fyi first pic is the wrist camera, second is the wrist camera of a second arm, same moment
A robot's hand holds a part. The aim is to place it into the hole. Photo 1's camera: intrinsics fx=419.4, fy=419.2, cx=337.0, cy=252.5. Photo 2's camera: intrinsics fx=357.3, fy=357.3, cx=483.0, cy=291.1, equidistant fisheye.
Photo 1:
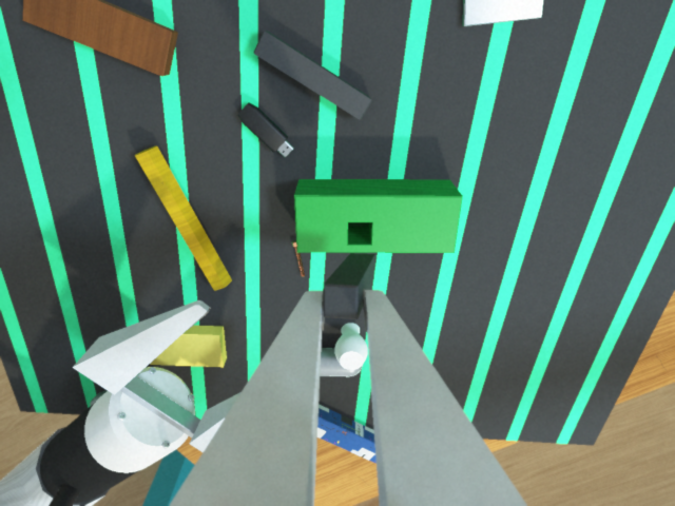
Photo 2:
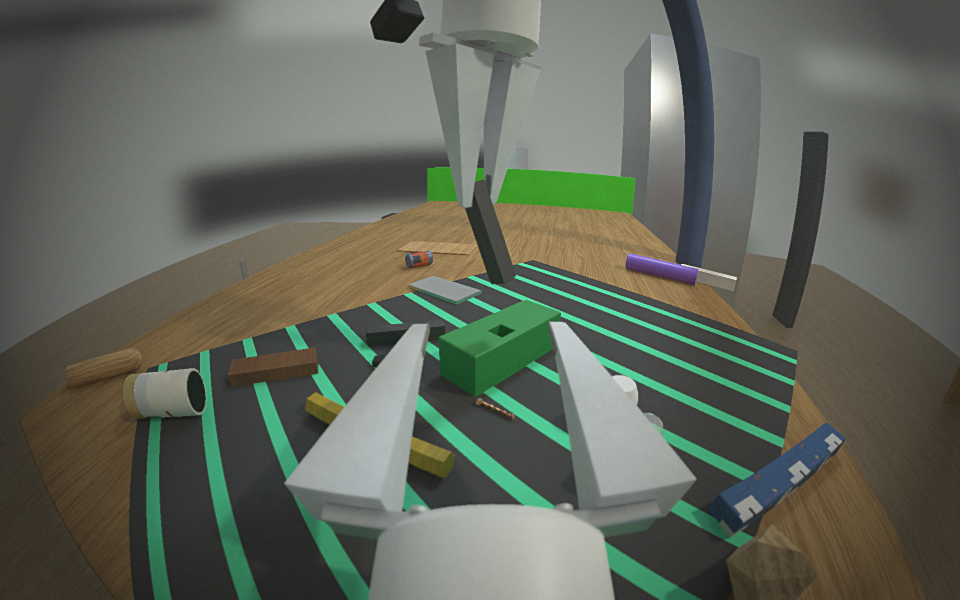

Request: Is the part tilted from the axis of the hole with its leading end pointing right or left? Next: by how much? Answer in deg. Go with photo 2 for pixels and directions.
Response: 19 deg right
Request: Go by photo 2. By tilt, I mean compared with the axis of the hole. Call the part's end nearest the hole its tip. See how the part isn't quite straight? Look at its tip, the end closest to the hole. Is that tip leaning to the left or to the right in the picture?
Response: Right
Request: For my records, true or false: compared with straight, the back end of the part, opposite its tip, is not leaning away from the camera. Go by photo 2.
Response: False
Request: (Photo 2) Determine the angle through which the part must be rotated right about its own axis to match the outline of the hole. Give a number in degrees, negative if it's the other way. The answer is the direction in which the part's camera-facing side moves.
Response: -1
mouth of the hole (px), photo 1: (359, 233)
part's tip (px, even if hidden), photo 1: (362, 265)
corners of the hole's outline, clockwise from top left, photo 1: (347, 222), (372, 222), (371, 244), (347, 244)
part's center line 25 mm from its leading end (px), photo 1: (356, 275)
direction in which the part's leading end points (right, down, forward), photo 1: [0.18, -0.17, 0.97]
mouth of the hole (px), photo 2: (501, 330)
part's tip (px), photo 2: (503, 280)
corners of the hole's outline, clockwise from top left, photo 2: (486, 330), (500, 323), (515, 330), (501, 337)
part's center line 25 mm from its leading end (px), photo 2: (492, 246)
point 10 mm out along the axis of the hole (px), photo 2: (501, 317)
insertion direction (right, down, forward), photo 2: [-0.01, 0.93, 0.37]
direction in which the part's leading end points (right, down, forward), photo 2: [0.32, 0.91, 0.27]
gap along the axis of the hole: 38 mm
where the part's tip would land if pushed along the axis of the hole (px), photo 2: (501, 330)
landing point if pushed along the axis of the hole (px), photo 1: (359, 235)
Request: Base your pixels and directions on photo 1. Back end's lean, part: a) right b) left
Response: b
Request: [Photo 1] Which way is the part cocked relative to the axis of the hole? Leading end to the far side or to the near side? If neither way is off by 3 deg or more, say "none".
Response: far side
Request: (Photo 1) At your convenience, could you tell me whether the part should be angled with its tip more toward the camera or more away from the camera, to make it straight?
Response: Toward
